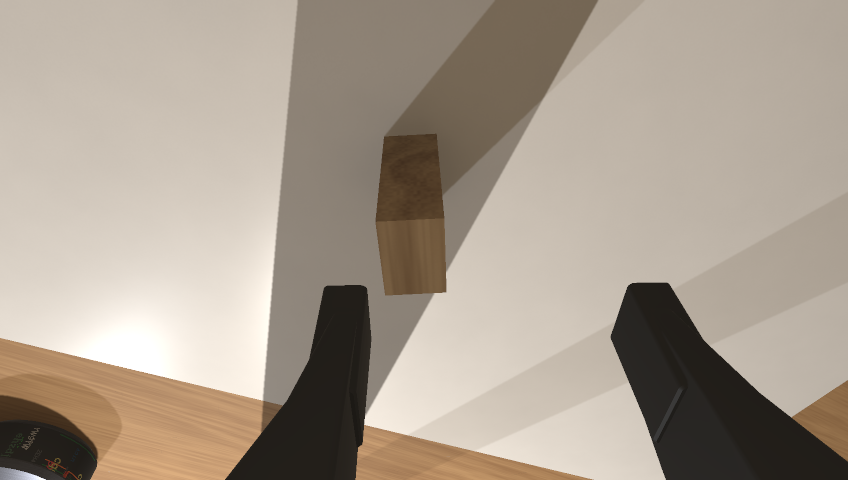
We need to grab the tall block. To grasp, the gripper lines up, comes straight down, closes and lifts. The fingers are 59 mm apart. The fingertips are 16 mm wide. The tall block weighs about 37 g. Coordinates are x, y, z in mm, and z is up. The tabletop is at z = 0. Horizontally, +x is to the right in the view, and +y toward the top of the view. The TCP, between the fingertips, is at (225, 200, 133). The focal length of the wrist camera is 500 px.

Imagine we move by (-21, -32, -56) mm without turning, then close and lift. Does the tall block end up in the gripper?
No

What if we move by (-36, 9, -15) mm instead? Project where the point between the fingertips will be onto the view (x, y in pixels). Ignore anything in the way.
(346, 247)

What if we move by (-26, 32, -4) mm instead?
(377, 190)
